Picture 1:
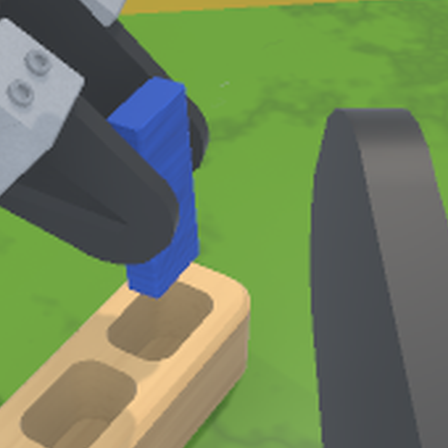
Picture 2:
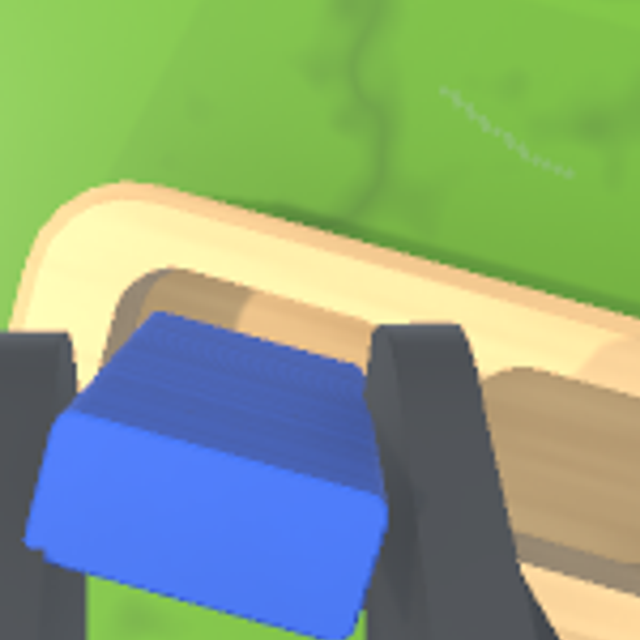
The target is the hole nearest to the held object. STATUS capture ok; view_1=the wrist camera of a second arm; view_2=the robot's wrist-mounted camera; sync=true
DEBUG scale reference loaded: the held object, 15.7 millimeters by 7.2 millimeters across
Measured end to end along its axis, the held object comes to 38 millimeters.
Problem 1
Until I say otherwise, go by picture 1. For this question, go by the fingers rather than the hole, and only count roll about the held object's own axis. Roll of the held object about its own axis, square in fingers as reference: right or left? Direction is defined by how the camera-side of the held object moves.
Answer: Left

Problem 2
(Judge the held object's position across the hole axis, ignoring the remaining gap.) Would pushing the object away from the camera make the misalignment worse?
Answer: No

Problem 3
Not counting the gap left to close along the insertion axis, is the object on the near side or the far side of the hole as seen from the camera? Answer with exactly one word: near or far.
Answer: near

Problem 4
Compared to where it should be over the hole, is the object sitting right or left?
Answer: right

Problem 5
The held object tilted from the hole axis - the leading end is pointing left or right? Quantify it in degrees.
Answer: Right, 5°

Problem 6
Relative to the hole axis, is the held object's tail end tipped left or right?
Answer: Left
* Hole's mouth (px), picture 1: (160, 318)
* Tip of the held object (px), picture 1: (164, 270)
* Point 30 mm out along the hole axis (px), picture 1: (161, 198)
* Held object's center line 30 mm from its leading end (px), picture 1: (150, 141)
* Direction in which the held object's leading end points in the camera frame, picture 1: [0.12, 0.79, 0.60]
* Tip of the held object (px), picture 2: (245, 387)
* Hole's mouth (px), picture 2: (246, 384)
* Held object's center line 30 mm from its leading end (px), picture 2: (216, 486)
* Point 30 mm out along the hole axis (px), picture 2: (211, 424)
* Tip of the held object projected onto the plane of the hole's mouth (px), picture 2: (257, 373)
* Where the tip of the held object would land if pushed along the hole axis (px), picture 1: (163, 322)

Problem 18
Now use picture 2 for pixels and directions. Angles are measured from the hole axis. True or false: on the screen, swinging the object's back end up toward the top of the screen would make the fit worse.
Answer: False

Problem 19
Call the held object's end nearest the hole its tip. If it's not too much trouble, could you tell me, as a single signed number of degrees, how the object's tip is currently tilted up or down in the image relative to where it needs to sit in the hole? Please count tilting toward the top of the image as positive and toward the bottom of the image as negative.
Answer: +5°

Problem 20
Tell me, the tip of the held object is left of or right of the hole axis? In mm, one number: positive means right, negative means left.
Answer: 0.8

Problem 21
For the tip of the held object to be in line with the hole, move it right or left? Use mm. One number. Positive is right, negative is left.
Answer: -0.8
